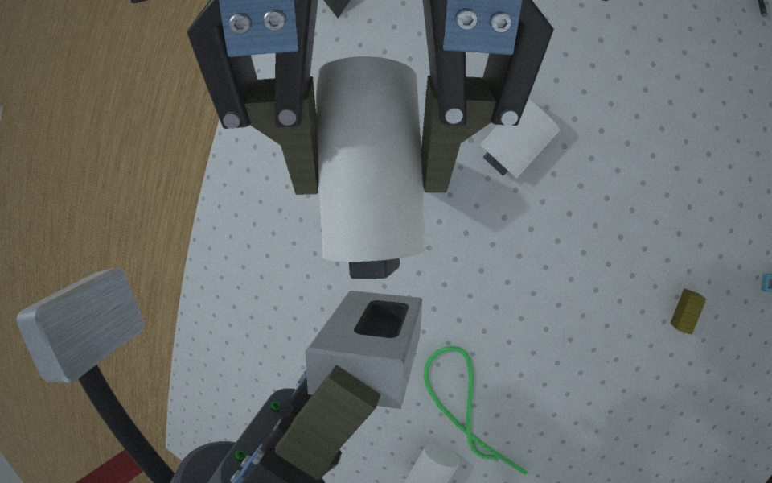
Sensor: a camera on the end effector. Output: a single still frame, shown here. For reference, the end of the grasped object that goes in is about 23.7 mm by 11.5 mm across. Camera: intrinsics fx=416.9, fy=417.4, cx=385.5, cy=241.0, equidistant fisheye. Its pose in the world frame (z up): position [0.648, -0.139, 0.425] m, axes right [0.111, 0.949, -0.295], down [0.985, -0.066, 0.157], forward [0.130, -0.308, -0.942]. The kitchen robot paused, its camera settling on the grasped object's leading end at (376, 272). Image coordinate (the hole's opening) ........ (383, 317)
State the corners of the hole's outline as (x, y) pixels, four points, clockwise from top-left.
(373, 300), (406, 304), (395, 337), (355, 332)
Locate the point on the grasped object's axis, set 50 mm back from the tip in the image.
(368, 115)
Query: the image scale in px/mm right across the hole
3.1
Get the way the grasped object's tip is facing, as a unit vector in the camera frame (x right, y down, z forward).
[0.05, 1.00, 0.08]
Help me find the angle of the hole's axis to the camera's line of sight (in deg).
64 degrees
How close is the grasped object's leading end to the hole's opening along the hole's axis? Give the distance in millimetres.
14.0 mm
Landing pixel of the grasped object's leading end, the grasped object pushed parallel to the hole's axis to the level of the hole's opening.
(375, 312)
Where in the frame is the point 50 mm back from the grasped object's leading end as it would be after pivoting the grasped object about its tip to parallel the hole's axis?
(381, 111)
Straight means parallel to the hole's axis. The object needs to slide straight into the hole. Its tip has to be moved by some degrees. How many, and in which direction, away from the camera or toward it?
11 degrees, away from the camera.
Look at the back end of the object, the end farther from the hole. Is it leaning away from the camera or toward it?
Away
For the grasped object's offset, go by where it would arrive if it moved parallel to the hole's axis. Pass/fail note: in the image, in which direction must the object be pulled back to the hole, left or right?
Right
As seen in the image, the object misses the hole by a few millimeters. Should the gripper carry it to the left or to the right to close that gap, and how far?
To the right, 2.5 mm
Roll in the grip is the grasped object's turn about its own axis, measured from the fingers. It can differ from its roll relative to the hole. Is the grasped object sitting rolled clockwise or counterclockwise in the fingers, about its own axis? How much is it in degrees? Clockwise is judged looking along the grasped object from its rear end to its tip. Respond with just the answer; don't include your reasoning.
clockwise, 15 degrees
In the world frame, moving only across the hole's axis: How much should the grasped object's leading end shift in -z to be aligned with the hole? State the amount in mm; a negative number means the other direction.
-2.8
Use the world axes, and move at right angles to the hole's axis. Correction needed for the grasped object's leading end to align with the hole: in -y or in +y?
+y
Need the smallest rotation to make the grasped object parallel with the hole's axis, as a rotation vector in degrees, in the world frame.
[1, 9, -8]
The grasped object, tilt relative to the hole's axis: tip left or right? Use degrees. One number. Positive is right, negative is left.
+4
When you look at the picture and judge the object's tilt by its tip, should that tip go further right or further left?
The tip should go further left.
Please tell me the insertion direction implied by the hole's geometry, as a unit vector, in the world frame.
[0.98, -0.18, -0.09]
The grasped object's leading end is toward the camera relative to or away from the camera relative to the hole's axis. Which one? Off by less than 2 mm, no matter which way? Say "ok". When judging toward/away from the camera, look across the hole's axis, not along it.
away
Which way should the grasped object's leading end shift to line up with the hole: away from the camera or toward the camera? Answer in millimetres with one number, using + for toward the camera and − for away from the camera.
+3.7
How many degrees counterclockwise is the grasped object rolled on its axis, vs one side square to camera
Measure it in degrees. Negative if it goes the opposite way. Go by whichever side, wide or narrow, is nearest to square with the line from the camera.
-14
